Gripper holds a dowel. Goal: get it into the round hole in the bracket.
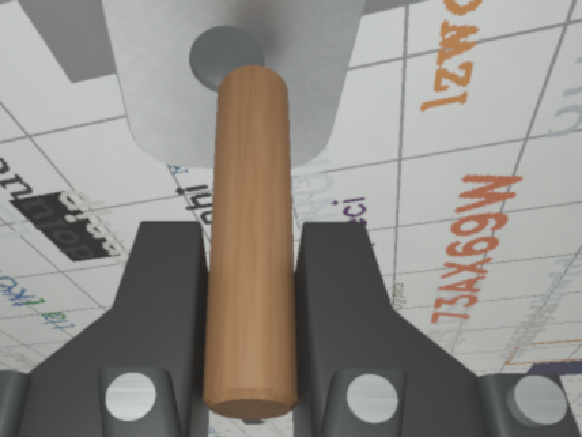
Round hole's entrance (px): (226, 62)
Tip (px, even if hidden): (252, 92)
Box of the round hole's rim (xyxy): [189, 25, 264, 93]
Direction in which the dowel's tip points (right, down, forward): [0.01, -0.91, 0.41]
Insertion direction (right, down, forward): [0.01, -0.91, 0.41]
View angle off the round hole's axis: 37.1°
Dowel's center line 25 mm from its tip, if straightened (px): (252, 213)
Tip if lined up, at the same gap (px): (225, 86)
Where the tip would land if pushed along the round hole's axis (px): (253, 68)
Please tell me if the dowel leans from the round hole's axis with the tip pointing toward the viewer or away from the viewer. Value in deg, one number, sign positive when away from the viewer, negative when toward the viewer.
0.0
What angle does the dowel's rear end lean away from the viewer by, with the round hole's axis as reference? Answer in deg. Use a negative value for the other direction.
0.0
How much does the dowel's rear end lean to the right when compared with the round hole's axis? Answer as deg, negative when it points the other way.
0.0
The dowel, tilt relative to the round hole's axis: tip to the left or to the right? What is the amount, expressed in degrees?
0.0°
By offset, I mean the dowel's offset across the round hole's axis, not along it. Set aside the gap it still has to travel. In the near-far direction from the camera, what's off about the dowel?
It's too far from the camera.
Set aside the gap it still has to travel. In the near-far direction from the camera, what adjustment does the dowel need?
Move it nearer the camera.
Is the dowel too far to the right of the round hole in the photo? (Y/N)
Y
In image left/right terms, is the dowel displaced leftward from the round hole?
No
